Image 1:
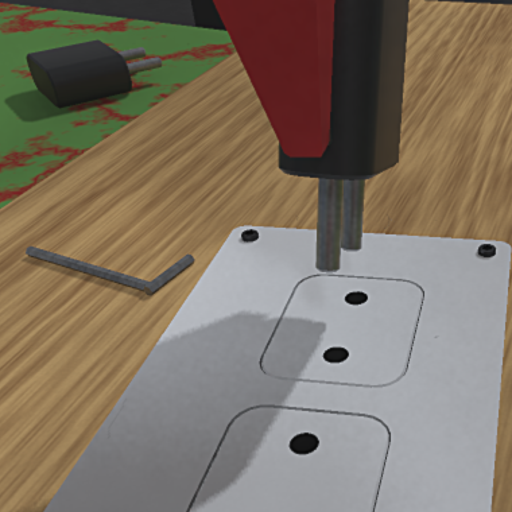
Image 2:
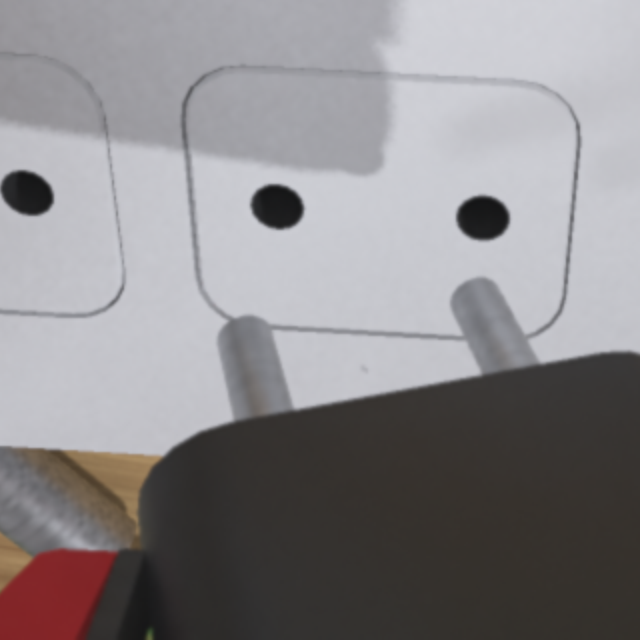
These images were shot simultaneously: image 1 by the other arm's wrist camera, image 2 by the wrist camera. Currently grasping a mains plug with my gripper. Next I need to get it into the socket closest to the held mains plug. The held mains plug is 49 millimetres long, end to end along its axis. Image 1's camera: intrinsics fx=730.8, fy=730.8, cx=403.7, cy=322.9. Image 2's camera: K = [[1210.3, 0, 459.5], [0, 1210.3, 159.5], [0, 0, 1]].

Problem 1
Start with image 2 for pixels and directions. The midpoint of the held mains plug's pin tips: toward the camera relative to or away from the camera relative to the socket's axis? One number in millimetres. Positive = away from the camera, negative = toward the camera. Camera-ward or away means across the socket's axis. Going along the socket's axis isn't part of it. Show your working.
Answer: Image 2: tip at (361, 313), socket at (380, 212)
Image 1: tip at (339, 259), socket at (346, 325)
Let g be the gap along the axis, d the offset away from image 2's camera, and s the offset to the right in image 2
s ≈ 0.1 mm
In image 2 it looks 8.3 mm out along the axis: 0.54 g + 0.84 d = 8.3
In image 1 it looks 12.6 mm out along the axis: 0.8 g - 0.26 d + 0.55 s = 12.6
Solving: g = 15.6 mm, d = -0.2 mm
Answer: -0.2
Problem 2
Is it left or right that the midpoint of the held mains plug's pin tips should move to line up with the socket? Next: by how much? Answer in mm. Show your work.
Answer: Tip at (361, 313), socket at (380, 212)
Gap along the axis ≈ 15.6 mm
Pushed straight in, it lands at (381, 210)
Its miss has a component of 1.3 px right
Scale that way ≈ 10.88 px/mm
Offset = 1.3 / 10.88 = 0.1 mm
Answer: left, 0.1 mm
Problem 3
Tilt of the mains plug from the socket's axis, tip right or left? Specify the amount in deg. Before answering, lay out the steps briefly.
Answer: Tip at (361, 313)
30 mm back along its center line: (477, 617)
If it were straight, that would be at (301, 619)
The difference has a component of 174.5 px right
At about 16.6 px/mm, that's 174.5 / 16.6 = 10.5 mm
Its tail end leans asin(10.5 / 30) = 20° that way, so its tip points left
Answer: left, 20°
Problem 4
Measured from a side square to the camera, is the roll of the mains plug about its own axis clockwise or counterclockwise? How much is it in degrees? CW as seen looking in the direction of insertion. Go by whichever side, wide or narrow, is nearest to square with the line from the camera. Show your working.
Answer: Across its tip, its midline runs from (216, 337) to (496, 291)
Square to the camera, that would run from (225, 367) to (493, 261)
So it's rolled about 16° clockwise
Answer: clockwise, 16°
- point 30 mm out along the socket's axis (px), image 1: (334, 191)
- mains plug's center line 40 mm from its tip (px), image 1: (349, 34)
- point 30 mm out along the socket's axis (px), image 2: (335, 438)
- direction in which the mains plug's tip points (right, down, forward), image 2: [-0.30, -0.51, 0.80]
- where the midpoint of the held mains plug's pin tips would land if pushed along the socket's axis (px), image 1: (345, 324)
